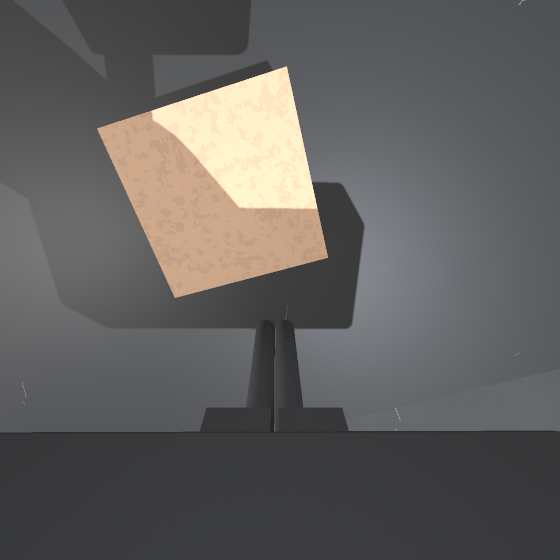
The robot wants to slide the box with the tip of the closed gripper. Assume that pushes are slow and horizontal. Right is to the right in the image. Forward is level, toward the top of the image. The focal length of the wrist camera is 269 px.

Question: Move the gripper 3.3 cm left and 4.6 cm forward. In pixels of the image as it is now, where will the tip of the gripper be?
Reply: (200, 241)

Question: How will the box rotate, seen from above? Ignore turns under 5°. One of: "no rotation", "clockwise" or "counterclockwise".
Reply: clockwise

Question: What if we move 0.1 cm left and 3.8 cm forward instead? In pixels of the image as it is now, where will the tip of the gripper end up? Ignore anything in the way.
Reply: (272, 257)

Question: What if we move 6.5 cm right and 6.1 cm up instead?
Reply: (490, 434)
